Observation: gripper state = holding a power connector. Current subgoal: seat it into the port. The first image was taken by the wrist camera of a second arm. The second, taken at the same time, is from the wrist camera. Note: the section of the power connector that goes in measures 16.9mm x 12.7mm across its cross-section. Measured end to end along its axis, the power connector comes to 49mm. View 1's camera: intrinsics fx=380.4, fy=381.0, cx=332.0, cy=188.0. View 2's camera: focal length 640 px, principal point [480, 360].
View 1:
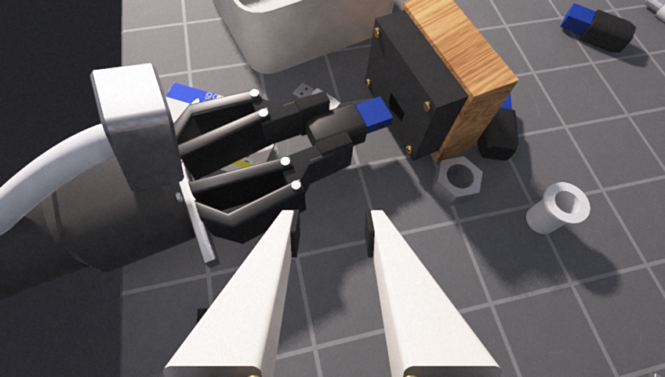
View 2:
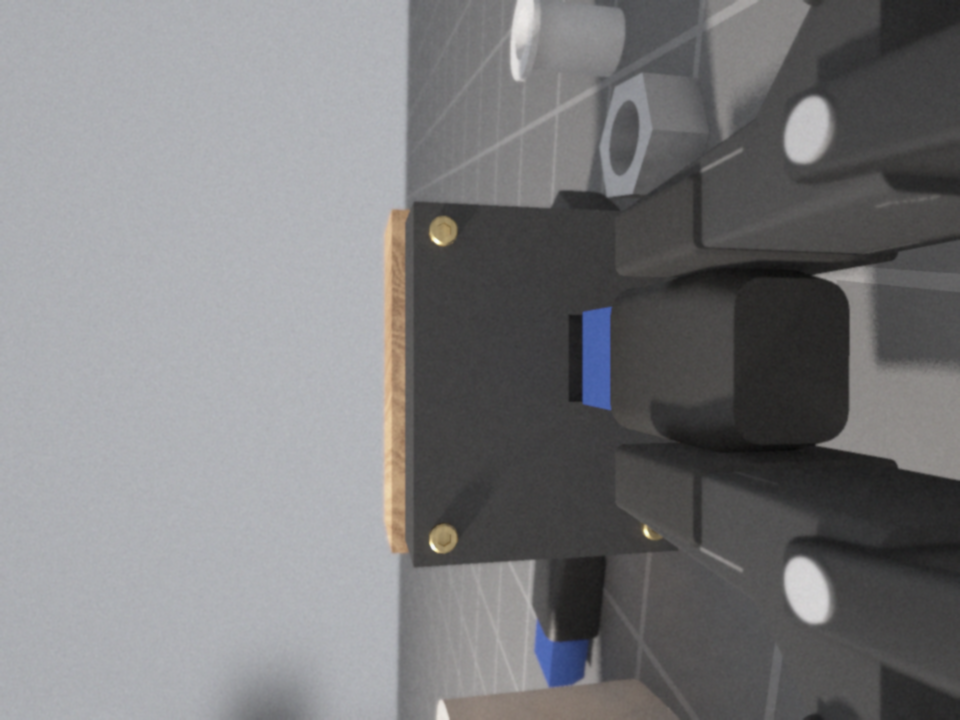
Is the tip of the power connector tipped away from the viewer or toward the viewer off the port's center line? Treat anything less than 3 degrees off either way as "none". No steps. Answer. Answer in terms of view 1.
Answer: none
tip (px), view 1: [385, 113]
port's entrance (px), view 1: [395, 109]
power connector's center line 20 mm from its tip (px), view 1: [355, 123]
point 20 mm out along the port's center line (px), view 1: [366, 119]
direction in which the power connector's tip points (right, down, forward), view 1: [0.91, -0.35, 0.20]
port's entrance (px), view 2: [599, 358]
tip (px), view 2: [614, 357]
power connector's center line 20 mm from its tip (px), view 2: [667, 358]
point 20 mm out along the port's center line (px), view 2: [645, 357]
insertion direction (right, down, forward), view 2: [-0.20, 0.00, 0.98]
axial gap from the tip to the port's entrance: 7 mm
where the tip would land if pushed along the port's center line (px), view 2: [599, 358]
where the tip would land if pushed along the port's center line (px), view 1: [395, 109]
